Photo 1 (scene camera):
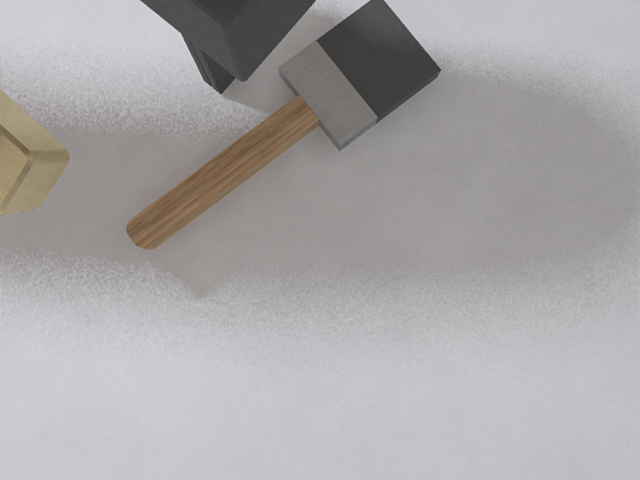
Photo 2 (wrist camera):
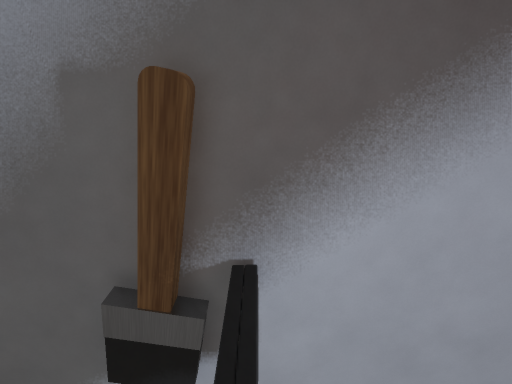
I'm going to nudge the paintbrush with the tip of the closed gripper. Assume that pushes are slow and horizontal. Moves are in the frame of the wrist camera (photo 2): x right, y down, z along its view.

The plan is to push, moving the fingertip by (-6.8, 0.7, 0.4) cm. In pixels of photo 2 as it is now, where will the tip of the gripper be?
(126, 290)

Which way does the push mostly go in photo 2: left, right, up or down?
left

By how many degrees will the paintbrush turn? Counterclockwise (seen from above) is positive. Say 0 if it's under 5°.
19
